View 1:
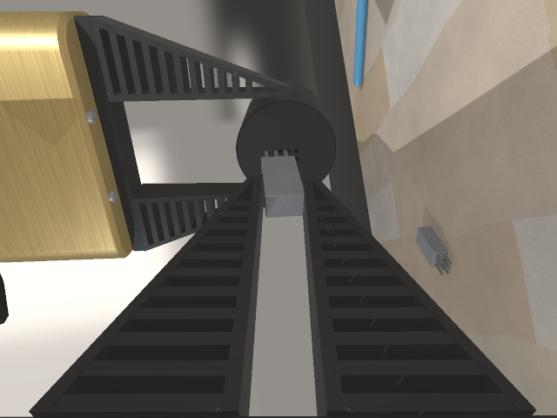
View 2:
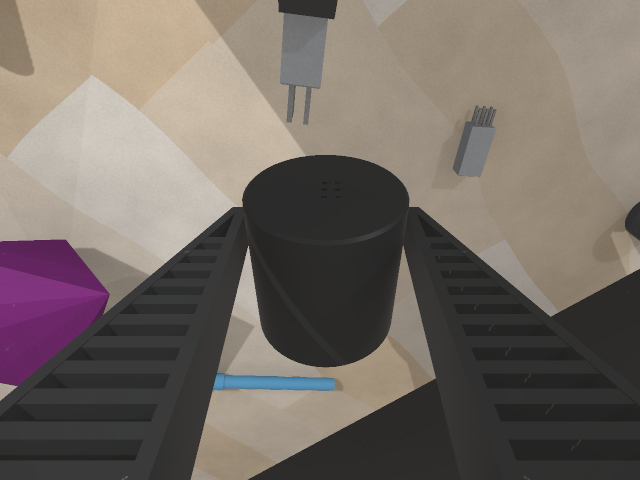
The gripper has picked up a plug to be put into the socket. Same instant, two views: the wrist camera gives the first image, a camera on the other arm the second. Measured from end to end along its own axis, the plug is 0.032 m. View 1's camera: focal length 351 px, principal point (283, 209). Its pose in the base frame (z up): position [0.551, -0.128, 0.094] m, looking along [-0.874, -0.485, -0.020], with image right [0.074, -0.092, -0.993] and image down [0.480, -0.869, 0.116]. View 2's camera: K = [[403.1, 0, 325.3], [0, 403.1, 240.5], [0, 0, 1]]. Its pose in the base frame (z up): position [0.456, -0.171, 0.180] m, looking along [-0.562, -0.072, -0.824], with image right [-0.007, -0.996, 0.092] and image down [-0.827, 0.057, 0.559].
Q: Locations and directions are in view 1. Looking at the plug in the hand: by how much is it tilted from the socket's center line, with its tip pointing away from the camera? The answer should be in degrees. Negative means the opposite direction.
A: -7

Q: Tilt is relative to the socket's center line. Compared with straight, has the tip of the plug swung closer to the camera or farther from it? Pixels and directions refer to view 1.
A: closer

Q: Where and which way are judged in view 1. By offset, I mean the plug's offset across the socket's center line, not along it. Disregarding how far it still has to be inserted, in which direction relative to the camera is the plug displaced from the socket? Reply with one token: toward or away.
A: toward

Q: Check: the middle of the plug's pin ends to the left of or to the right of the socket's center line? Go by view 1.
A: Left

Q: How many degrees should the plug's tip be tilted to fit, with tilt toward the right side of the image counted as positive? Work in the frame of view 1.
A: 6°

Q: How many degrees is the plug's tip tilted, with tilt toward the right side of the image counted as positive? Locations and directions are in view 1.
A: -6°
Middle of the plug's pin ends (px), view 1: (275, 156)
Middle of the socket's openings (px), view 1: (288, 155)
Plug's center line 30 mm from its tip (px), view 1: (284, 202)
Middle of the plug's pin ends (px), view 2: (298, 118)
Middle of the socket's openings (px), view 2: (330, 188)
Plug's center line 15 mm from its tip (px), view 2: (304, 42)
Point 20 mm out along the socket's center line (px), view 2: (331, 113)
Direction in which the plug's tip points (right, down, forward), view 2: [-0.12, 0.84, 0.53]
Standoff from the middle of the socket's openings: 0.0209 m
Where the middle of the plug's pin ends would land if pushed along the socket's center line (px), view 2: (301, 199)
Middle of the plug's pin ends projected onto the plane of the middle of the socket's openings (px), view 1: (276, 138)

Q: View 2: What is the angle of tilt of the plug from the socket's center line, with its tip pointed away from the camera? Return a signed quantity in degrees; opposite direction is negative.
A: -6
